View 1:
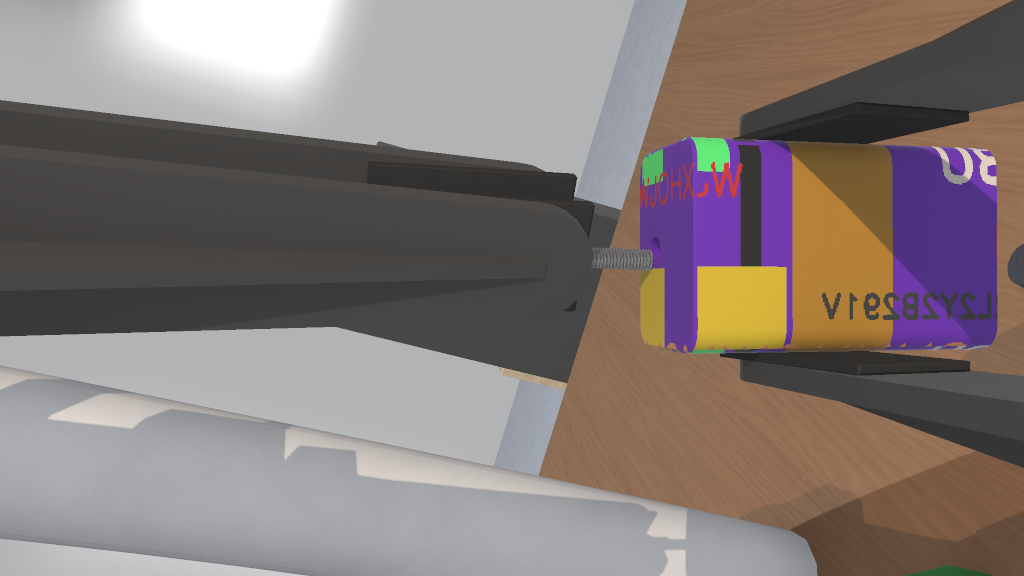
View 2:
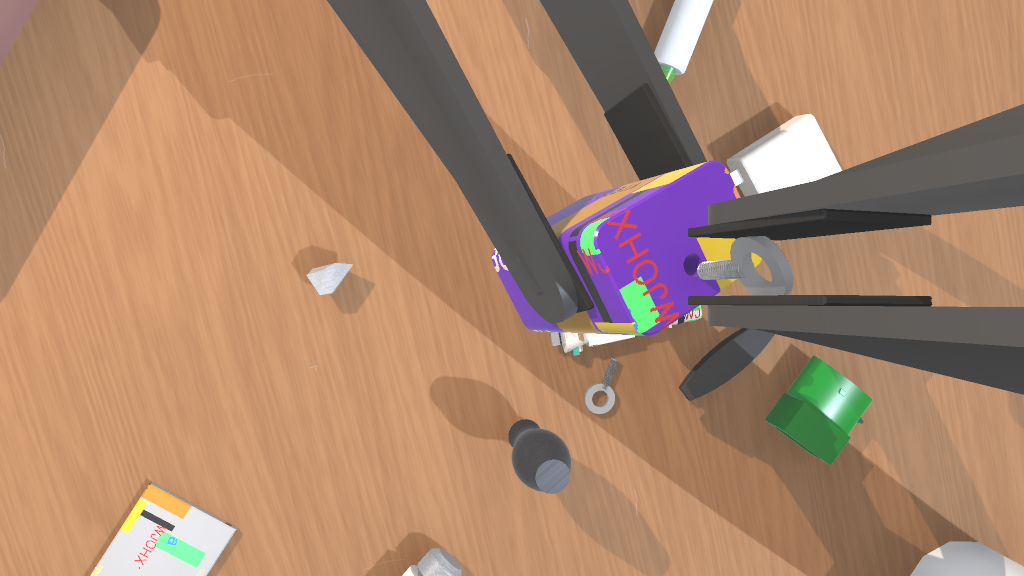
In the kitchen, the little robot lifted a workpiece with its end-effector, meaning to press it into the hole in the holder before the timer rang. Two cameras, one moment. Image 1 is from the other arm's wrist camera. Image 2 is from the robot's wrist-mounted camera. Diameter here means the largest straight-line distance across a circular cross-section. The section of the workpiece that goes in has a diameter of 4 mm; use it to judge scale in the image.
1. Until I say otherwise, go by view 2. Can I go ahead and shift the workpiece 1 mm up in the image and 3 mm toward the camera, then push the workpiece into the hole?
Yes. It's already straight, so go ahead.

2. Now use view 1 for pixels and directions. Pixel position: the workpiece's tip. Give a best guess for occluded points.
(649, 260)

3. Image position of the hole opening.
(654, 249)

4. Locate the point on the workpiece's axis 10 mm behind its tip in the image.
(597, 257)

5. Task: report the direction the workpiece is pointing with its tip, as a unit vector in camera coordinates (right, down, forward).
[0.98, 0.03, 0.21]

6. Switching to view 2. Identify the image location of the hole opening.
(693, 265)

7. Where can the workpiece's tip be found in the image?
(704, 270)

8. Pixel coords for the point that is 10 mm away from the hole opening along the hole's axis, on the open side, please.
(722, 262)

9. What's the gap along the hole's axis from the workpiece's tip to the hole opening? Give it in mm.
0 mm

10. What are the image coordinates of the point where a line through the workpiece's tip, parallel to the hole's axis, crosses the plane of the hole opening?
(704, 270)

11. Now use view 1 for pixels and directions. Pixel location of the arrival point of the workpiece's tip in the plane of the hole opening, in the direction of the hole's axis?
(650, 260)

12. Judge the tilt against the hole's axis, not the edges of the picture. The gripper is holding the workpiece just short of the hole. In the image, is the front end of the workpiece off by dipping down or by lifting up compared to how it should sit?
down

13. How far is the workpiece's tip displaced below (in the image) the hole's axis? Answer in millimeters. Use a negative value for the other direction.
+2
